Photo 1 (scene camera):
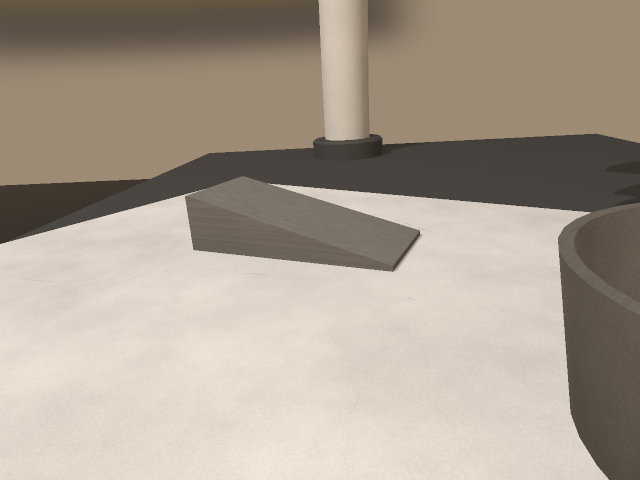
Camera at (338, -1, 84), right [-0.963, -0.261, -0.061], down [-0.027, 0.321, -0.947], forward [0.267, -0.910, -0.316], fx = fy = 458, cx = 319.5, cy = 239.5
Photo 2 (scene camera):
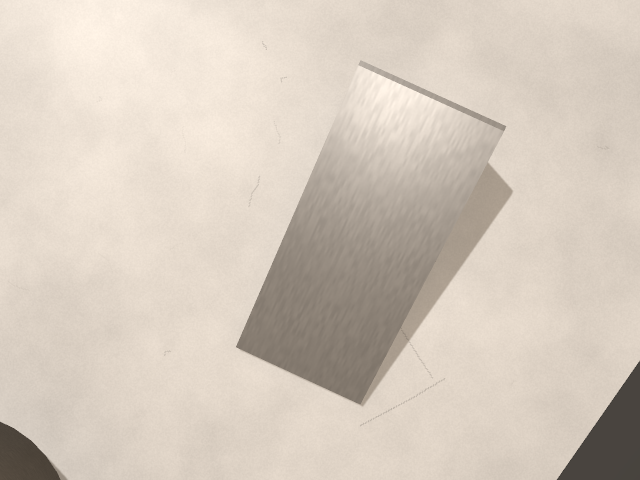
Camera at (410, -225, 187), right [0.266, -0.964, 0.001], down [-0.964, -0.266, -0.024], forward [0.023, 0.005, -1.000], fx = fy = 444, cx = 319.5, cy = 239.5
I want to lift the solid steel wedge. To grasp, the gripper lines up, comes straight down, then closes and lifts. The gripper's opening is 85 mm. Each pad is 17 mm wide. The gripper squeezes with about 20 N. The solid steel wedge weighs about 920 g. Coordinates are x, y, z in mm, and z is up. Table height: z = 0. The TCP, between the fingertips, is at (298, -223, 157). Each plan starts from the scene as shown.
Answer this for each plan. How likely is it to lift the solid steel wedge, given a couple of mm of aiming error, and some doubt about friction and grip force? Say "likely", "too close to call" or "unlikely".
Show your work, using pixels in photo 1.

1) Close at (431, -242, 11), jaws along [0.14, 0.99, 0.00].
Open fingertips: (242, 247) and (311, 205)
Their height above the table: 11 mm
Way in: clear.
The fingers overlap it by 13 mm from their tips.
Width at the pads: 56 mm
Once gripped, the pads press on it head-on.
Weight: about 920 g
Center of mass: (280, 222), 1 mm horizontally from the middle of where it's gripped
The pads can hold that.
Answer: likely

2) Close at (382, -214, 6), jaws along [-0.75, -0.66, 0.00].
Open fingertips: (277, 268) and (425, 234)
Their height above the table: 6 mm
Way in: clear.
The fingers overlap it by 7 mm from their tips.
They meet a corner or a slope.
That's too steep for friction to hold.
Answer: unlikely

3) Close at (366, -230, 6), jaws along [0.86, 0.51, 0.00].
Open fingertips: (313, 251) and (464, 228)
Their height above the table: 6 mm
Way in: a finger hits the solid steel wedge at (294, 232).
Answer: unlikely

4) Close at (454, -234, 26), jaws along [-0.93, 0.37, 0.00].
Open fingertips: (190, 194) and (294, 208)
Their height above the table: 26 mm
Way in: clear.
The fingers overlap it by 6 mm from their tips.
They meet a corner or a slope.
That's too steep for friction to hold.
Answer: unlikely

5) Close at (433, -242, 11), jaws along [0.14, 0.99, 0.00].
Open fingertips: (240, 246) and (309, 204)
Their height above the table: 11 mm
Way in: clear.
The fingers overlap it by 13 mm from their tips.
Width at the pads: 56 mm
Once gripped, the pads press on it head-on.
Weight: about 920 g
Center of mass: (280, 222), 1 mm horizontally from the middle of where it's gripped
The pads can hold that.
Answer: likely
